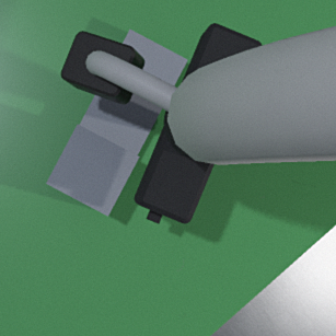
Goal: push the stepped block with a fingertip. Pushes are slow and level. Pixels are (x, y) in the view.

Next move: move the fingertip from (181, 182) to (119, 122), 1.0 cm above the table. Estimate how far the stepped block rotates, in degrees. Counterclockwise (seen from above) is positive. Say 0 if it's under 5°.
21
